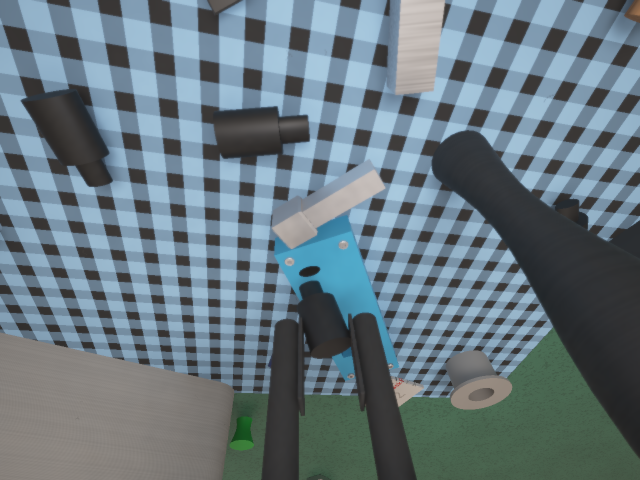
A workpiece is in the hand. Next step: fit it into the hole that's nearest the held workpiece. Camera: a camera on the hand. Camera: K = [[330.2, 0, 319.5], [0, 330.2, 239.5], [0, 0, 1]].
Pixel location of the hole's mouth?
x=309, y=271

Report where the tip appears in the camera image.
x=309, y=284

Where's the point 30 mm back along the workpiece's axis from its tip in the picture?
x=329, y=339

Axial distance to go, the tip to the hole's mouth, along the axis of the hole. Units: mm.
8 mm

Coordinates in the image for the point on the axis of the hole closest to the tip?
x=310, y=282

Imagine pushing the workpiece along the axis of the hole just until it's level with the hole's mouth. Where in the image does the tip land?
x=308, y=273

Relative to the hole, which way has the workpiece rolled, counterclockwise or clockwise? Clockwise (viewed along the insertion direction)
Clockwise

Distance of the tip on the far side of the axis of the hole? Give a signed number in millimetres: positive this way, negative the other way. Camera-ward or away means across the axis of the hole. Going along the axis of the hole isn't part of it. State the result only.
+2

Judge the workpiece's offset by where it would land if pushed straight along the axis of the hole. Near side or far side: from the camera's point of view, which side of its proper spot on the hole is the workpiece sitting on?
Far side

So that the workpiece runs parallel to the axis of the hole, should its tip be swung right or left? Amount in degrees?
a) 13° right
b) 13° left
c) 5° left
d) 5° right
a

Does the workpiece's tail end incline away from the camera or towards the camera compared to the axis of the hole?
Away

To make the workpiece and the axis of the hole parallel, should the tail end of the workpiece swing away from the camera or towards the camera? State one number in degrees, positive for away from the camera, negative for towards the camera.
-6
